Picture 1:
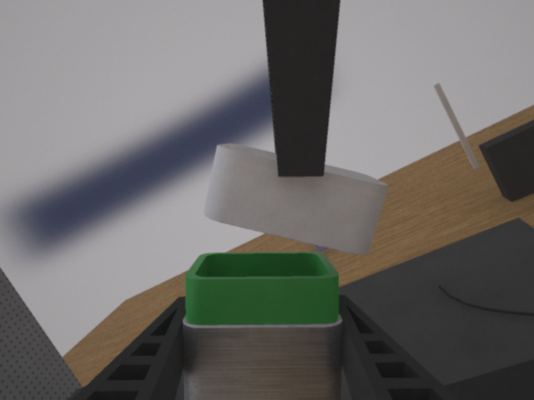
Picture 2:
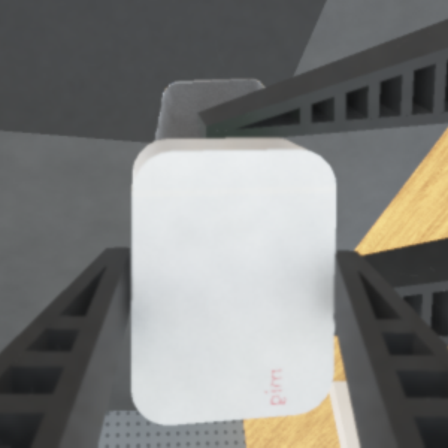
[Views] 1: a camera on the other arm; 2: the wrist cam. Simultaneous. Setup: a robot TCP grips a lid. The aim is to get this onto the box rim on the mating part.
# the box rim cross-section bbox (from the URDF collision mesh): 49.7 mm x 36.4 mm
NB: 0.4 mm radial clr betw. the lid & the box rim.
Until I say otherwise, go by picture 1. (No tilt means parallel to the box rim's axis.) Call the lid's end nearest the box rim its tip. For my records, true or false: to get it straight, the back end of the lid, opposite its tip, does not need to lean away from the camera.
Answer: False
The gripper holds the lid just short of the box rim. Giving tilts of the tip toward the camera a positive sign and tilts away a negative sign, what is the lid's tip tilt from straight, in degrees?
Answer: -6°
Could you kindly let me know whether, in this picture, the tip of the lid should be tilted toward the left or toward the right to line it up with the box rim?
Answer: The tip should be tilted toward the right.
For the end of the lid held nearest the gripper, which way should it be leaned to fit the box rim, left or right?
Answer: left
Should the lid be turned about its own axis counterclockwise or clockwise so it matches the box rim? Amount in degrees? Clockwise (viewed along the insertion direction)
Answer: Counterclockwise, 4°
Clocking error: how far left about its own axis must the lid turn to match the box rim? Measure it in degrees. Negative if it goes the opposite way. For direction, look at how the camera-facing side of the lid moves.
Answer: -4
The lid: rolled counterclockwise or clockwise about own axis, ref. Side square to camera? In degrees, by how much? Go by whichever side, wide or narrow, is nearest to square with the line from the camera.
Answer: Counterclockwise, 3°
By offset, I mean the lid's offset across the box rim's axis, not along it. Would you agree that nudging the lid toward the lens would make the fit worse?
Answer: No
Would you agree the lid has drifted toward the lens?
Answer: No
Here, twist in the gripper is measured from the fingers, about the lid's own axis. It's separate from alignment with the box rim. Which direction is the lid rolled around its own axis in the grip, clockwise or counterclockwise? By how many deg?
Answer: 0°
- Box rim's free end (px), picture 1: [261, 263]
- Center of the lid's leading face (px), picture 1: [285, 222]
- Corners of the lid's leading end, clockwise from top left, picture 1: [197, 217], [222, 195], [350, 225], [373, 259]
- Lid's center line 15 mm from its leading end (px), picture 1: [295, 182]
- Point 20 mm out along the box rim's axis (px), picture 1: [261, 208]
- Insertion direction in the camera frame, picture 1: [0.01, 1.00, 0.07]
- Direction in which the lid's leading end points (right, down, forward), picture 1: [-0.22, 0.96, 0.18]
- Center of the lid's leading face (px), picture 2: [221, 253]
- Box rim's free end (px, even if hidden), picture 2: [225, 254]
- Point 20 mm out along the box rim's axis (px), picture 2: [229, 298]
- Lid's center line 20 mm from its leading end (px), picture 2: [234, 282]
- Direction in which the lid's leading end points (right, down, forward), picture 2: [-0.17, -0.03, 0.99]
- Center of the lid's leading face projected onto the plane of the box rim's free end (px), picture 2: [219, 224]
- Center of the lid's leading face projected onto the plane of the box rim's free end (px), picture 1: [285, 262]
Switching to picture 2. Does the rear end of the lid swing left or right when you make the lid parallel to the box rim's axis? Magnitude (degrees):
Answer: Left, 7°
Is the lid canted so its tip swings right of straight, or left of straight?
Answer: Left
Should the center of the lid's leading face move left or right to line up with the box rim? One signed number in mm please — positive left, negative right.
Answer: -1.1
